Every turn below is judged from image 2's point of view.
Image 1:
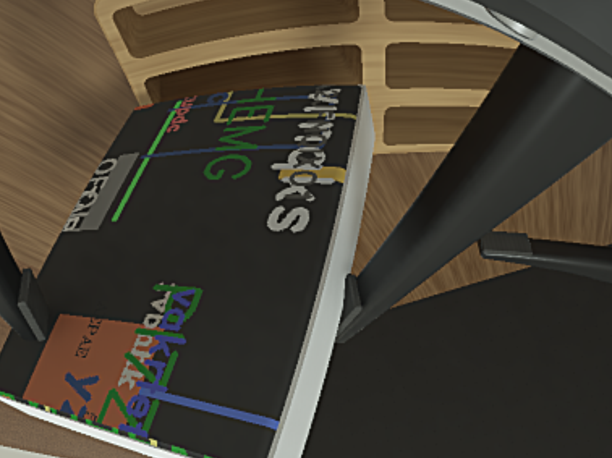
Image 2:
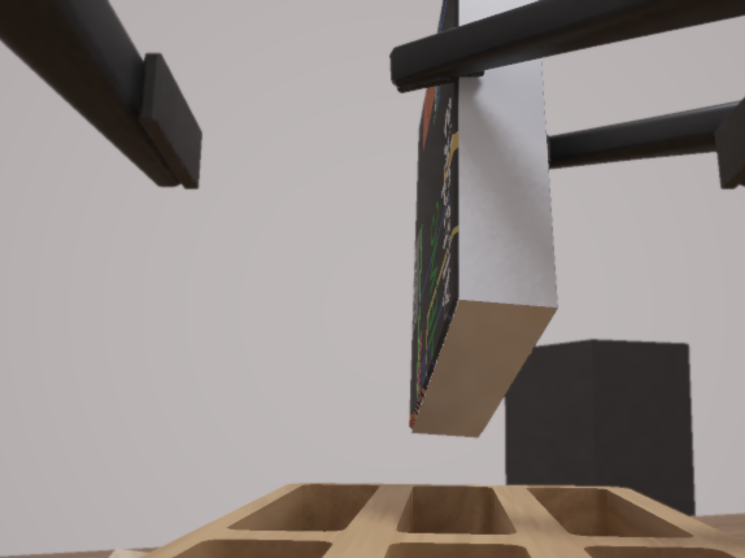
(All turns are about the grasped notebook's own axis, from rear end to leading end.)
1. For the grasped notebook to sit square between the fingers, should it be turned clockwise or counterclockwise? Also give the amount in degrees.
Counterclockwise, 29°

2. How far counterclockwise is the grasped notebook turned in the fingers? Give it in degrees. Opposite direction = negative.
-29
